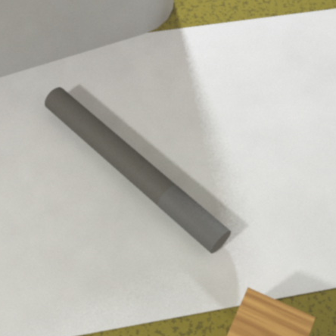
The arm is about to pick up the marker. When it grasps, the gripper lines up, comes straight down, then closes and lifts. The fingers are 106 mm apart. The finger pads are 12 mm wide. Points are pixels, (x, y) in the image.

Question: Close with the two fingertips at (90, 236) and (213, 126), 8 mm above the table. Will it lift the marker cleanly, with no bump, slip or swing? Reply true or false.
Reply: true
